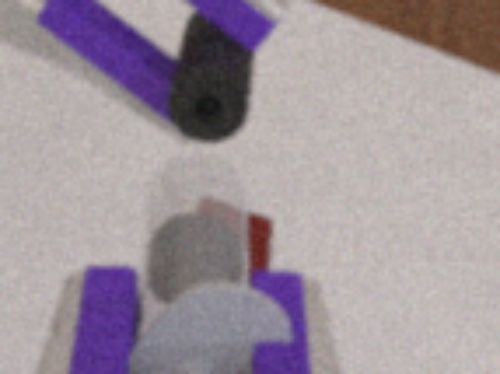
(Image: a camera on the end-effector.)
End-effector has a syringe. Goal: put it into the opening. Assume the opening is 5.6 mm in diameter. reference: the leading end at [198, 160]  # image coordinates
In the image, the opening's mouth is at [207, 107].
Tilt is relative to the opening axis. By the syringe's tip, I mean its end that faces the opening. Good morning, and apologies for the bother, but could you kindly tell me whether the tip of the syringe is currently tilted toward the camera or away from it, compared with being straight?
Toward
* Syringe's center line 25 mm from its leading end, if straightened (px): [185, 231]
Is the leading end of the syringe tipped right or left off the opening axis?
Left
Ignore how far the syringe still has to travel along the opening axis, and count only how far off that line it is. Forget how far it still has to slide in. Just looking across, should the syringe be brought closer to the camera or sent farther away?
closer
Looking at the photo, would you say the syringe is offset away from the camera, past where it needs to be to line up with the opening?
Yes
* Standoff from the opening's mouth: 16.5 mm
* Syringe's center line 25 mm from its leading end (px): [195, 239]
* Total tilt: 5 degrees
